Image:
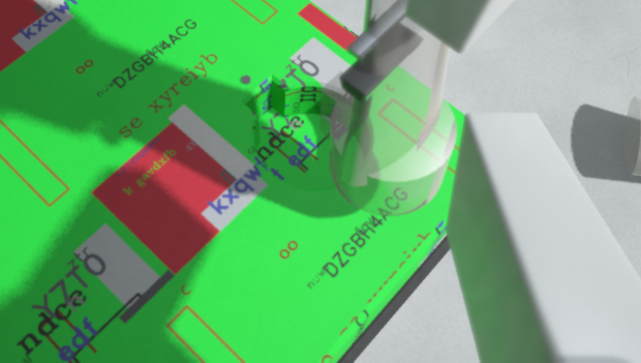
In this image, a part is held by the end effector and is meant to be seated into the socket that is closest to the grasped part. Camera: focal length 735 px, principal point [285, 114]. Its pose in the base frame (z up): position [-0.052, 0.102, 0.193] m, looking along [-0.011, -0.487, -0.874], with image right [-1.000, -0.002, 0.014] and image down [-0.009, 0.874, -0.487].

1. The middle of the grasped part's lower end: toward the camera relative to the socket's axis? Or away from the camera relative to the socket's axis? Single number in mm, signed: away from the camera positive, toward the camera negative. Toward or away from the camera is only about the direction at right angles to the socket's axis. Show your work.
Tip at [385, 169], socket at [312, 134]
Gap along the axis ≈ 9.4 mm
Pushed straight in, it lands at [378, 190]
Its miss has a component of 41.8 px toward the camera
Scale that way ≈ 4.63 px/mm
Offset = 41.8 / 4.63 = 9.0 mm
Answer: -9.0
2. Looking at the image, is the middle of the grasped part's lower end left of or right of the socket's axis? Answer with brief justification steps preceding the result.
Tip at [385, 169], socket at [312, 134]
Gap along the axis ≈ 9.4 mm
Pushed straight in, it lands at [378, 190]
Its miss has a component of 76.1 px right
Scale that way ≈ 5.17 px/mm
Offset = 76.1 / 5.17 = 14.7 mm
Answer: right
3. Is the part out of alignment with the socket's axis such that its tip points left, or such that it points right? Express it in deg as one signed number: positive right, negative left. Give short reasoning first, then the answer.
Tip at [385, 169]
30 mm back along its center line: [402, 73]
If it were straight, that would be at [413, 81]
The difference has a component of 11.4 px left
At about 7.01 px/mm, that's 11.4 / 7.01 = 1.6 mm
Its tail end leans asin(1.6 / 30) = 3° that way, so its tip points right
Answer: +3
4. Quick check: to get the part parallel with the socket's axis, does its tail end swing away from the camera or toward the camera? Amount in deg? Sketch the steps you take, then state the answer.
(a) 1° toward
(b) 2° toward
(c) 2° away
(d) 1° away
If it were straight, the part would be seen about 26° from end-on
It's seen about 28° from end-on
Its tail end leans 28 - 26 = 2° away from the camera, so its tip points toward the camera
Answer: b
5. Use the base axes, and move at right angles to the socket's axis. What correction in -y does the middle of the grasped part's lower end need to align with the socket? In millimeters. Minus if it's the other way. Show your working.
Move right ≈ -14.7 mm, along [-0.98, 0.21, 0.00]
Move away from the camera ≈ 9.0 mm, along [-0.21, -0.98, 0.00]
y: -14.7 × 0.21 + 9.0 × -0.98 = -11.9 mm
Answer: +11.9
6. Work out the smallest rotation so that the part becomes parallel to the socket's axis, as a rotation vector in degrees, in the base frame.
[-3, -3, 0]
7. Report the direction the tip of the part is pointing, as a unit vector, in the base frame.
[-0.05, 0.05, -1.00]
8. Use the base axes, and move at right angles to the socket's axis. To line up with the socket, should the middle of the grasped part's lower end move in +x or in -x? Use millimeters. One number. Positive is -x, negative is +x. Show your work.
Move right ≈ -14.7 mm, along [-0.98, 0.21, 0.00]
Move away from the camera ≈ 9.0 mm, along [-0.21, -0.98, 0.00]
x: -14.7 × -0.98 + 9.0 × -0.21 = 12.5 mm
Answer: -12.5
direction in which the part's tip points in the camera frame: [0.03, 0.53, 0.85]
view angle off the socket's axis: 28°
